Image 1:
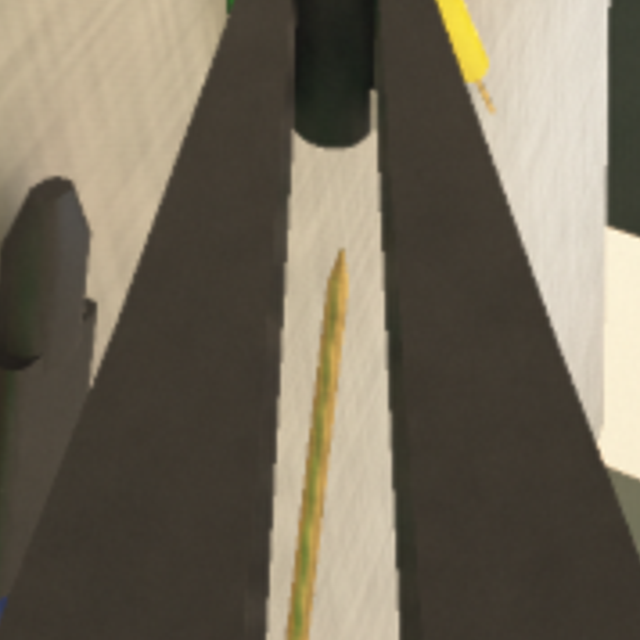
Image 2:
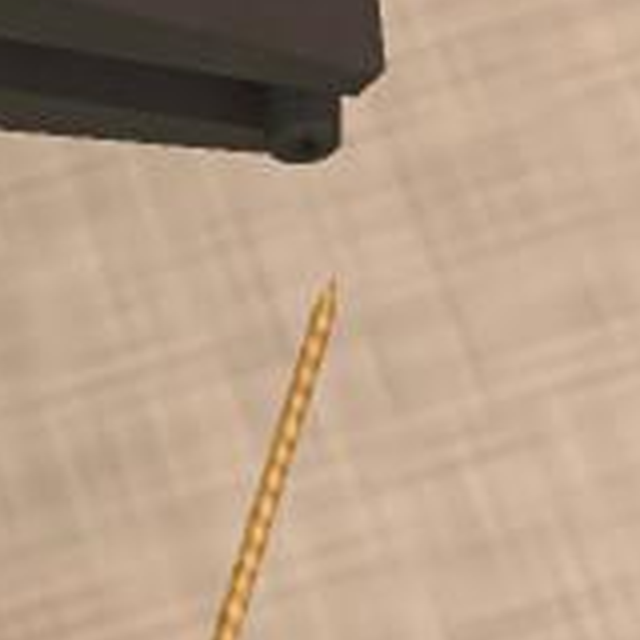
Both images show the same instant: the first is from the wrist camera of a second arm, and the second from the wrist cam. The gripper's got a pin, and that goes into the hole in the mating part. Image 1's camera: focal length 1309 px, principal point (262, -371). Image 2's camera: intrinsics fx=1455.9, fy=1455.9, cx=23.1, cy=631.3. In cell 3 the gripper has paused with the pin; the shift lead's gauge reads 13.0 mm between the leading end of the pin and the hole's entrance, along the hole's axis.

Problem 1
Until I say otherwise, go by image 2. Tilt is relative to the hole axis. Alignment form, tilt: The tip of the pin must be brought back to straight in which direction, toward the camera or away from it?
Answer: The tip must be brought back 4.3° toward the camera.

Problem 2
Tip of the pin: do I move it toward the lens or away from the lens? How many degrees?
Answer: Toward the lens, 4.3°

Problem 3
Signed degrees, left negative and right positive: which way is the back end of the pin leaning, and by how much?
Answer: -16.4°

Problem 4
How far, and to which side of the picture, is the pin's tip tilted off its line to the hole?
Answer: 16.4° to the right
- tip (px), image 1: (342, 247)
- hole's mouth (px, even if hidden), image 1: (332, 130)
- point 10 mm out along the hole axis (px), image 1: (329, 231)
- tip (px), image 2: (334, 279)
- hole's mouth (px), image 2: (303, 147)
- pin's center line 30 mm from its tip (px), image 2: (239, 591)
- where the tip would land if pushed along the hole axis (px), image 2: (331, 145)
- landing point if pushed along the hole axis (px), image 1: (346, 117)

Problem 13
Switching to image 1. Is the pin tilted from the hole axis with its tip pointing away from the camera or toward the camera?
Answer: away
